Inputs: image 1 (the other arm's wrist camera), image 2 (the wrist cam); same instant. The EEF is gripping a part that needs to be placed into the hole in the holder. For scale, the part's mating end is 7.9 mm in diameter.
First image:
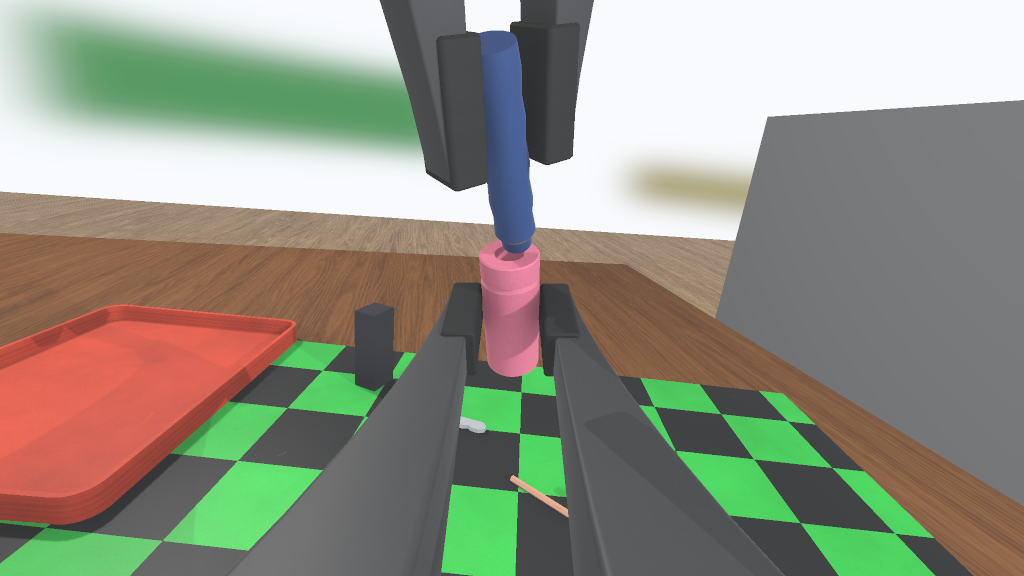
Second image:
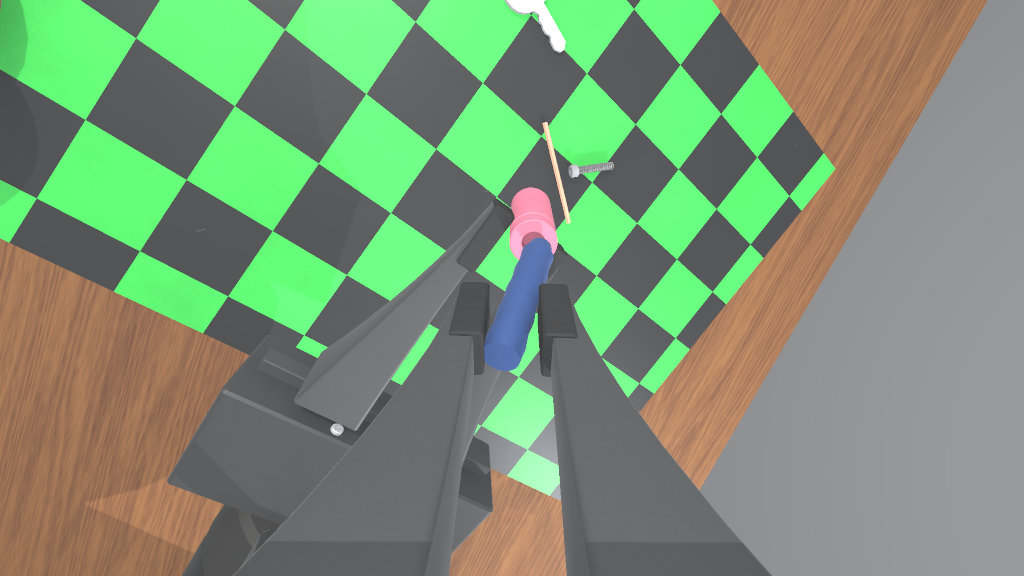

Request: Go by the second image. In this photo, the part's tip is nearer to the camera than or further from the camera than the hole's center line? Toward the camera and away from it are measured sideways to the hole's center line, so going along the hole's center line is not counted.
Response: further
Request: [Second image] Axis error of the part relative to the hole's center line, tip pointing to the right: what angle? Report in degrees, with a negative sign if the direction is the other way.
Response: 14
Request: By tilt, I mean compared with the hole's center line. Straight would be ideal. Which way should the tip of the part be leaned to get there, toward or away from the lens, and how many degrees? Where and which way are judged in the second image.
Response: Away from the lens, 8°
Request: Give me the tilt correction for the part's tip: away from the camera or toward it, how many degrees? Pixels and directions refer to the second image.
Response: Away from the camera, 8°
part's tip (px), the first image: [516, 243]
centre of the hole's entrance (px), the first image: [509, 253]
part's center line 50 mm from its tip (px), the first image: [490, 48]
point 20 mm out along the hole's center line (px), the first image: [507, 182]
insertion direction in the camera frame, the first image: [0.03, 0.81, 0.58]
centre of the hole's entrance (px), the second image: [533, 242]
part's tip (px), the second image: [540, 247]
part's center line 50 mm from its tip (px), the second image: [501, 354]
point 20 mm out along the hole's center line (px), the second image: [535, 268]
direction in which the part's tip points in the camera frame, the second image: [0.24, -0.60, 0.76]
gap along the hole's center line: 2 mm
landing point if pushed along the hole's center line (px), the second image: [540, 244]
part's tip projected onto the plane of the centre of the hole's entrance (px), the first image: [517, 251]
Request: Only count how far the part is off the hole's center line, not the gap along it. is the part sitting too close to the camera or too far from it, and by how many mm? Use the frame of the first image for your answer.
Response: too far from the camera, 1 mm
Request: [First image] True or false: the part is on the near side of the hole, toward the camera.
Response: False
